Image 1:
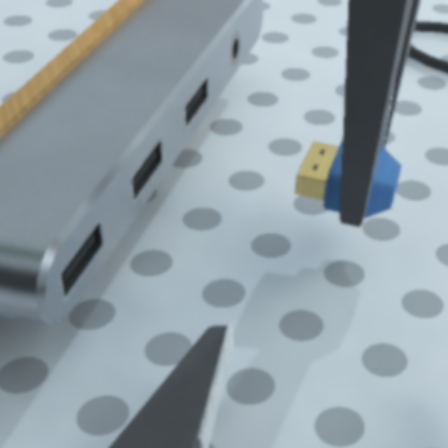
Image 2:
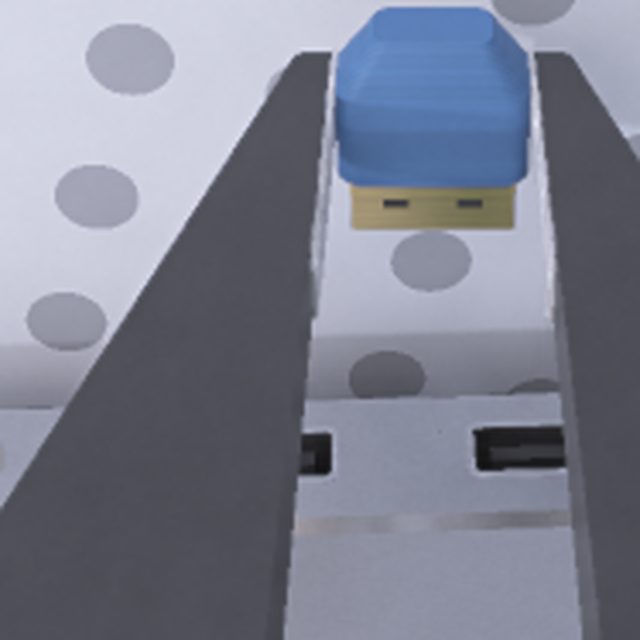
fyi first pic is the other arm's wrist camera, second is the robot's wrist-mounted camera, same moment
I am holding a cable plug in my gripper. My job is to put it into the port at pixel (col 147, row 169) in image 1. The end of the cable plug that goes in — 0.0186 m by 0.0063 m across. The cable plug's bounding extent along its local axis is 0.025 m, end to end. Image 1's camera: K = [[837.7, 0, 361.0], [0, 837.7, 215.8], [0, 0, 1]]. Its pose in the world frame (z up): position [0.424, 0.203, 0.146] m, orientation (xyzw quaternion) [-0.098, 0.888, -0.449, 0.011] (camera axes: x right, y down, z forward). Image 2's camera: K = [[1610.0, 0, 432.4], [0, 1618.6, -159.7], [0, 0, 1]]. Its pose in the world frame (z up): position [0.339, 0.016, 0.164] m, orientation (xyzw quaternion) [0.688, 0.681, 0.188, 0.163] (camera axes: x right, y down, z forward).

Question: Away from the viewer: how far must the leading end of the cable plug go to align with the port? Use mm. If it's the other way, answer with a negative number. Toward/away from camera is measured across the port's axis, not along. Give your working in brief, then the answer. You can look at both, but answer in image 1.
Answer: Image 1: leading end at [303, 166], port at [147, 169]
Image 2: leading end at [432, 213], port at [549, 447]
Let g be the gap along the axis, d the offset away from image 1's camera, and s the offset downward in image 1
s ≈ -7.2 mm
In image 1 it looks 39.4 mm out along the axis: 0.93 g + 0.36 d + 0.01 s = 39.4
In image 2 it looks -14.7 mm across the axis (right is positive): -0.89 d + 0.45 s = -14.7
Solving: g = 37.5 mm, d = 12.9 mm
Answer: -12.9

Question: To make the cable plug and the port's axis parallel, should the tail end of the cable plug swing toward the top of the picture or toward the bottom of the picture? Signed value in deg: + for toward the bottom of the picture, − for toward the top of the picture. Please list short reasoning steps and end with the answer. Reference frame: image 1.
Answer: Leading end at [303, 166]
20 mm back along its center line: [377, 182]
If it were straight, that would be at [377, 178]
The difference has a component of 3.9 px toward the bottom of the picture
At about 3.81 px/mm, that's 3.9 / 3.81 = 1.0 mm
Its tail end leans asin(1.0 / 20) = 3° that way, so its leading end points toward the top of the picture
Answer: -3

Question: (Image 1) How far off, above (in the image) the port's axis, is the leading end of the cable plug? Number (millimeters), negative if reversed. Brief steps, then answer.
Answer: Leading end at [303, 166], port at [147, 169]
Gap along the axis ≈ 37.4 mm
Pushed straight in, it lands at [169, 144]
Its miss has a component of 27.6 px toward the top of the picture
Scale that way ≈ 3.81 px/mm
Offset = 27.6 / 3.81 = 7.2 mm
Answer: 7.2

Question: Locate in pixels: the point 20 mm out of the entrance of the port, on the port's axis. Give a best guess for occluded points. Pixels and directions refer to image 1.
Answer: [223, 181]

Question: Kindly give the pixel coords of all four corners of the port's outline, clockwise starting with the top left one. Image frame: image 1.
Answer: [160, 139], [162, 160], [133, 200], [131, 178]

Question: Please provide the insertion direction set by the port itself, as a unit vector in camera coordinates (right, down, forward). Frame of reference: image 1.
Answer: [-0.98, -0.16, 0.11]

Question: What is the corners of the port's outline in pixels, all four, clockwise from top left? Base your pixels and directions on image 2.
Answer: [472, 428], [621, 423], [628, 466], [475, 471]

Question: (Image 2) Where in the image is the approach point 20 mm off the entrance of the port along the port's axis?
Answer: [555, 330]

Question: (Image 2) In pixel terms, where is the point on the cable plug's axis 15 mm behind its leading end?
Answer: [432, 103]

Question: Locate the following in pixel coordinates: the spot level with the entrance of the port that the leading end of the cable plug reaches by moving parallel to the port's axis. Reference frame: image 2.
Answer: [433, 441]
